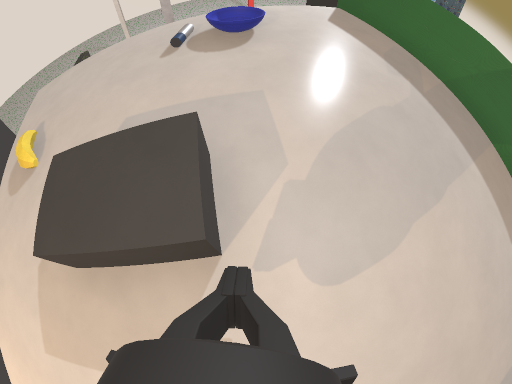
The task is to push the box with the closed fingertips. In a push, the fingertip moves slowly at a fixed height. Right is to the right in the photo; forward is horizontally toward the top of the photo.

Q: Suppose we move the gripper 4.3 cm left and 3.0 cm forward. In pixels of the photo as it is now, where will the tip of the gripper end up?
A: (173, 232)

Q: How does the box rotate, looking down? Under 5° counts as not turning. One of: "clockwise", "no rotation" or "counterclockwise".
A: counterclockwise
